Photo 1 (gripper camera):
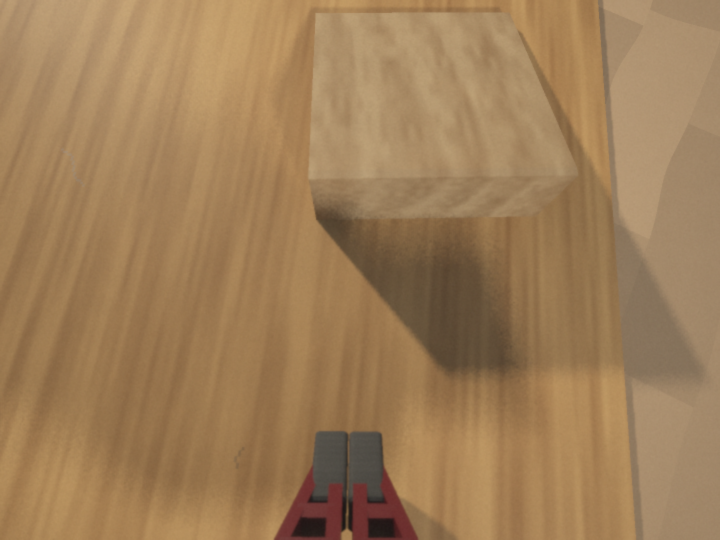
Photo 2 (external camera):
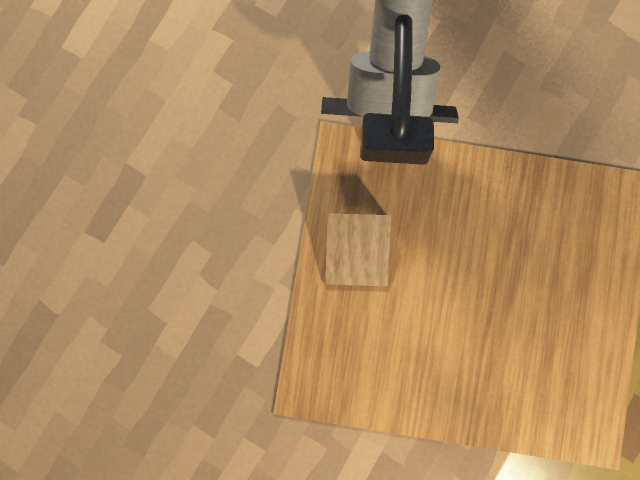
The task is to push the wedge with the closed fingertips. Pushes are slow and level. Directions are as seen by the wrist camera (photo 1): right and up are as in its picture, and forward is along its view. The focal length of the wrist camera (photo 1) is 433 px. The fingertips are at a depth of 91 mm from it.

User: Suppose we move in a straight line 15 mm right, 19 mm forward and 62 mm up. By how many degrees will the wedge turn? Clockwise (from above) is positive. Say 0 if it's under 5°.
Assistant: 0
